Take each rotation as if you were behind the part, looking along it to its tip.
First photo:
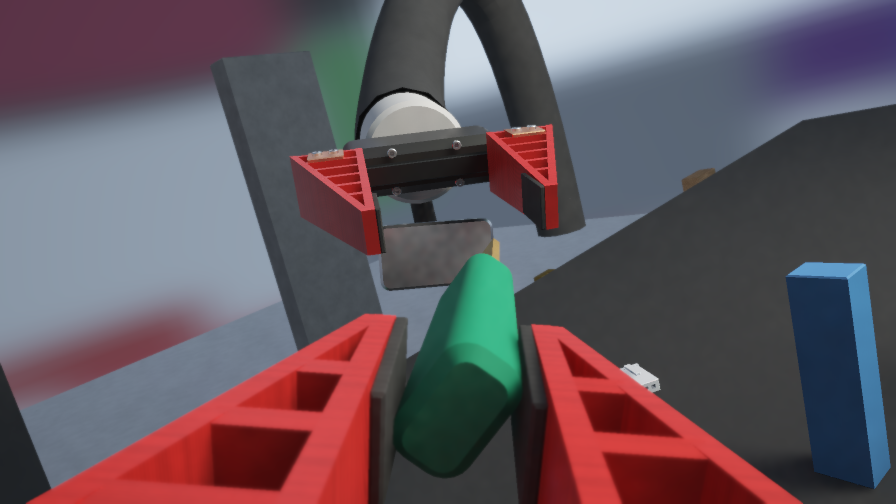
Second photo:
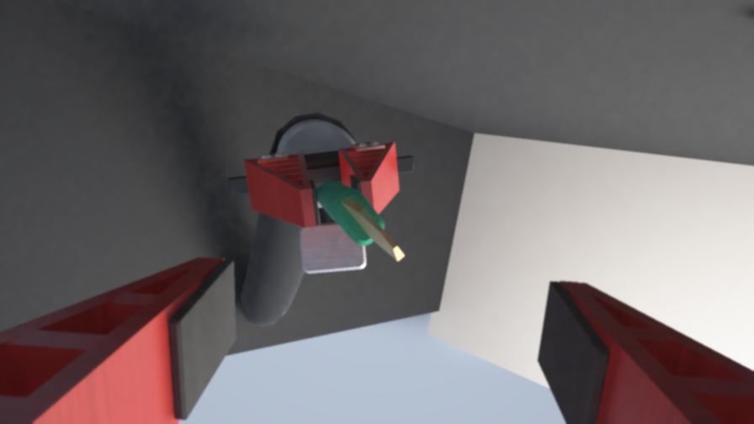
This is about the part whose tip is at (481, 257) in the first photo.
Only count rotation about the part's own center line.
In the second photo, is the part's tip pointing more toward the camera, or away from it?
toward
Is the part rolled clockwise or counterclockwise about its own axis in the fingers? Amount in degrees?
32° clockwise
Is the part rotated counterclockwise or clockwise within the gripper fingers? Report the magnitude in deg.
32° clockwise
